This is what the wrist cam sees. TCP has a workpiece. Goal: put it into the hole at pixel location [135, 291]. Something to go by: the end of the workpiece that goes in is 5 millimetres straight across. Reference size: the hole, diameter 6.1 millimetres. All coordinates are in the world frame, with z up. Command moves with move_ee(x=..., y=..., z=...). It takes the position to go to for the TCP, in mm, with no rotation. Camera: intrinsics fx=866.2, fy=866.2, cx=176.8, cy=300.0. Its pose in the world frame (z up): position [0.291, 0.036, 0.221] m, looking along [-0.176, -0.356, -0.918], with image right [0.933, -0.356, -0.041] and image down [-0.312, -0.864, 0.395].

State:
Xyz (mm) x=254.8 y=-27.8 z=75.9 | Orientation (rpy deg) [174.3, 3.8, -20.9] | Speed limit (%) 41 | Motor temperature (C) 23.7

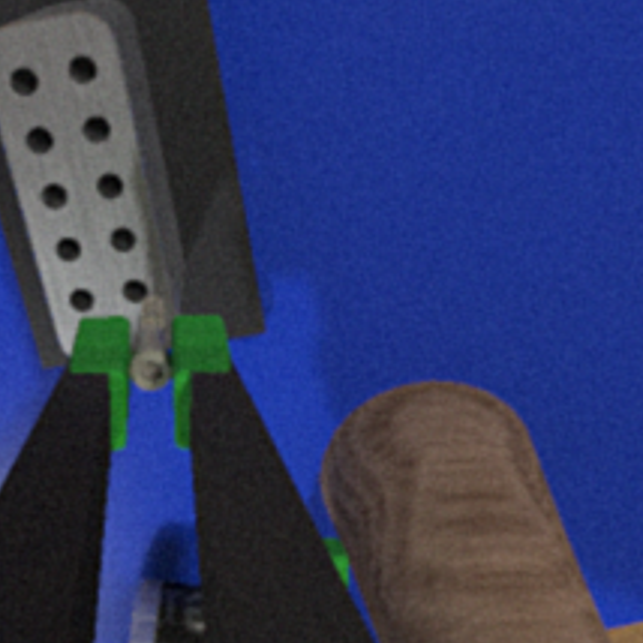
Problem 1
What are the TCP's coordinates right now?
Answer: x=254.8 y=-27.8 z=75.9
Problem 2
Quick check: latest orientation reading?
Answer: [174.3, 3.8, -20.9]
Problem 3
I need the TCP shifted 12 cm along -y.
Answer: move_ee(x=254.8, y=-147.8, z=75.9)
